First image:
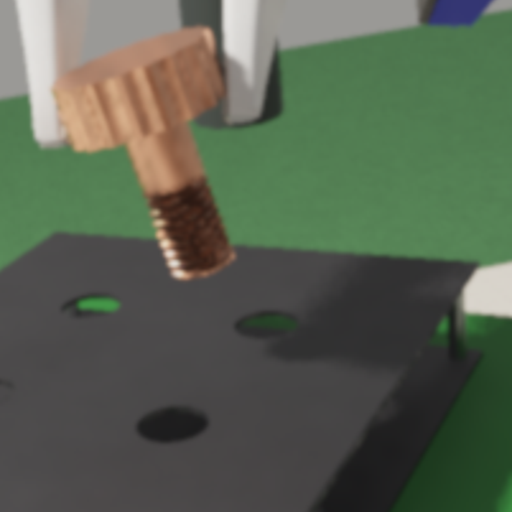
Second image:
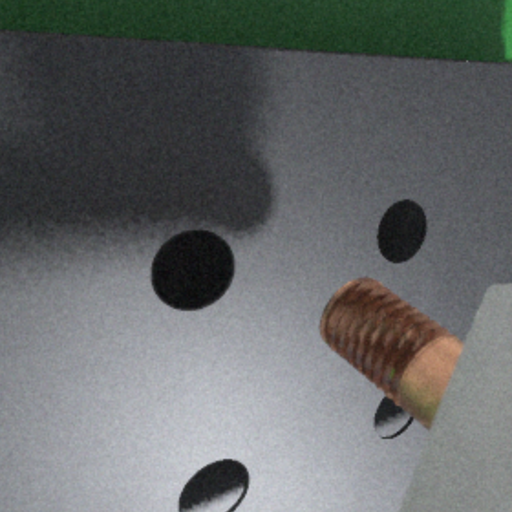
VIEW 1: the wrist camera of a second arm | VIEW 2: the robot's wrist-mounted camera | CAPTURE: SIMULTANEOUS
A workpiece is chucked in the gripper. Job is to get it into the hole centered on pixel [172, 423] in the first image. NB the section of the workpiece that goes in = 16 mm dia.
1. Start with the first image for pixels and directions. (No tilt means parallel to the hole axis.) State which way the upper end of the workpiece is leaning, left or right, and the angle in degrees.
Left, 12 degrees
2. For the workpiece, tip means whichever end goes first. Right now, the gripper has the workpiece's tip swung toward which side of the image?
Right
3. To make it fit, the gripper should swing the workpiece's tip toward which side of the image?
Left
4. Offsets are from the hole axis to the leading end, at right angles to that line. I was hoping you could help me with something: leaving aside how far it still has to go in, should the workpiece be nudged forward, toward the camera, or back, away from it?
forward
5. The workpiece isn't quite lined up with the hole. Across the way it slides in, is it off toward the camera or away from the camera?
away
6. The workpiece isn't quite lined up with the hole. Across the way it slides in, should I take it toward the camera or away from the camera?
toward
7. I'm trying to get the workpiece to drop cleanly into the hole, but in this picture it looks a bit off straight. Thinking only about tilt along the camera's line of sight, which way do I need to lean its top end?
Toward the camera
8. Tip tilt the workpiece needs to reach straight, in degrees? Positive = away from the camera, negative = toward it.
+3°
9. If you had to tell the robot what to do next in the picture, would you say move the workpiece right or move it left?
I'd say move it left.
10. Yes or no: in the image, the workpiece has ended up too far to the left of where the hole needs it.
No
